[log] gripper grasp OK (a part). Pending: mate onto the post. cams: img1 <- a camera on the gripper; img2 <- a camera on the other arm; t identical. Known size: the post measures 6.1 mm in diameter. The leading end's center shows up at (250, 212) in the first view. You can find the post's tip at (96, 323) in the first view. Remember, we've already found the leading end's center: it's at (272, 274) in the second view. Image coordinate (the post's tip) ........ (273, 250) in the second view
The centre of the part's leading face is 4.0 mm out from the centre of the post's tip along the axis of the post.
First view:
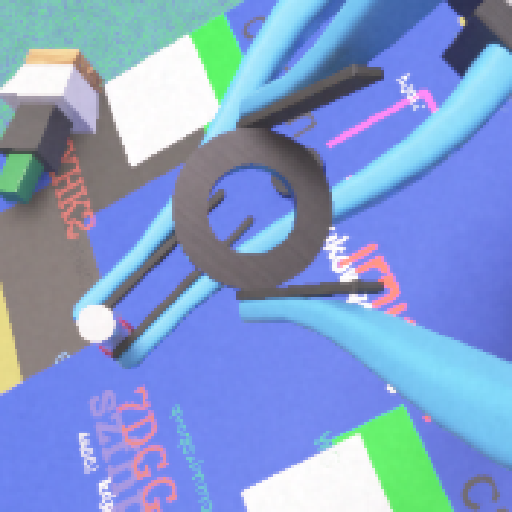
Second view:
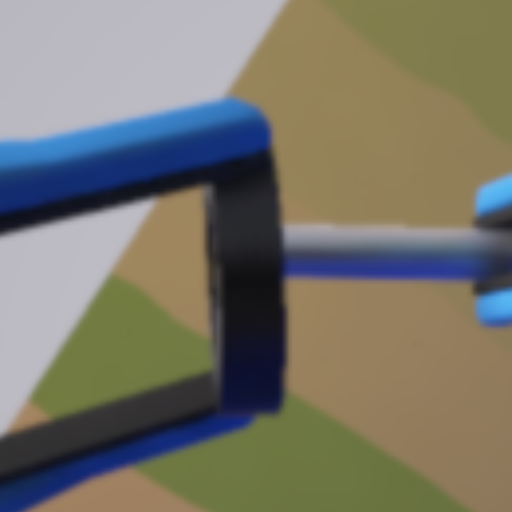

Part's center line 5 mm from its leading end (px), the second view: (217, 276)
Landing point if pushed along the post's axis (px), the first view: (249, 216)
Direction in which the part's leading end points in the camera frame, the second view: [0.97, -0.05, 0.22]
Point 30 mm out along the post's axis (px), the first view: (74, 308)
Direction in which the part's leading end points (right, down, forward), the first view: [-0.05, -0.02, 1.00]
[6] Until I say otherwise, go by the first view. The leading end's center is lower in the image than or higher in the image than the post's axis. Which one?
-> Higher
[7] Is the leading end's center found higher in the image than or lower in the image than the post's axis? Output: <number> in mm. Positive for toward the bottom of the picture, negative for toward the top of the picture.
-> -18.0
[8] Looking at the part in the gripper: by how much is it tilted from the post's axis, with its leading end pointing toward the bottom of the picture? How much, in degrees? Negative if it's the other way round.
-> -4
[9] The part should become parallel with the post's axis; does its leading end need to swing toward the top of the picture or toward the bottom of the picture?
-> Down
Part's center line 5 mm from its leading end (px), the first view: (252, 208)
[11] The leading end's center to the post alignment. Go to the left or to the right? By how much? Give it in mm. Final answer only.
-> Left, 25.4 mm
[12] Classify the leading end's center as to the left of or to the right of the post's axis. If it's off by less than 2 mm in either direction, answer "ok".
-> Right
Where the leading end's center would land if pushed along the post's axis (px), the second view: (316, 275)
